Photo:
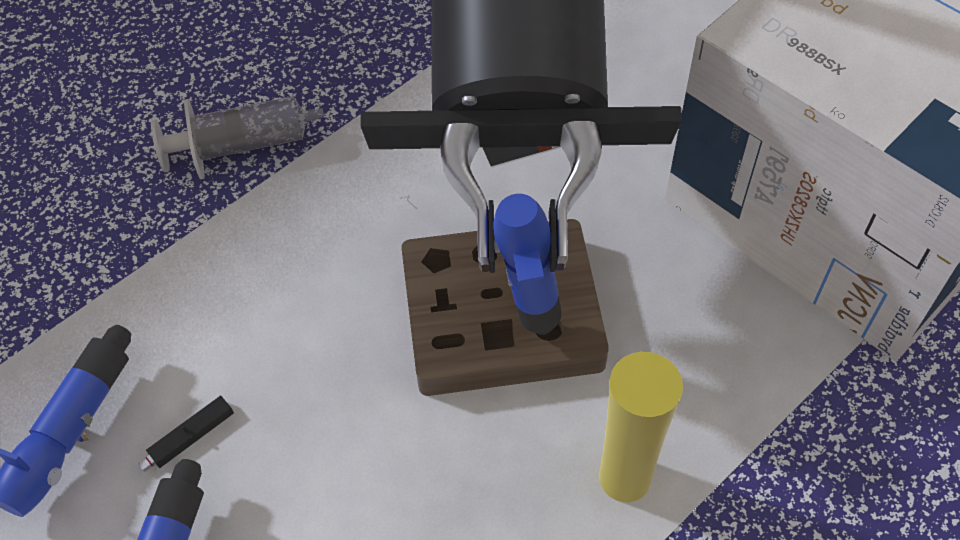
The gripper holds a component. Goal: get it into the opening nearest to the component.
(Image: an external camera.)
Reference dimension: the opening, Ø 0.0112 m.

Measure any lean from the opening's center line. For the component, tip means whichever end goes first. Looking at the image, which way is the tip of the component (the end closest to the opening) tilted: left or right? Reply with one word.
right
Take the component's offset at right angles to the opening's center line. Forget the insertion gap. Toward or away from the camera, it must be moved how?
Away from the camera
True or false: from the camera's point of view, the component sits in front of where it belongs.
True
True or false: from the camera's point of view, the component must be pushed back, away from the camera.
True
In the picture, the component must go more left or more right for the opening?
More right
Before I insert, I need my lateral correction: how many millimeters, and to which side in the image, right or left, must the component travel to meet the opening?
2 mm, right
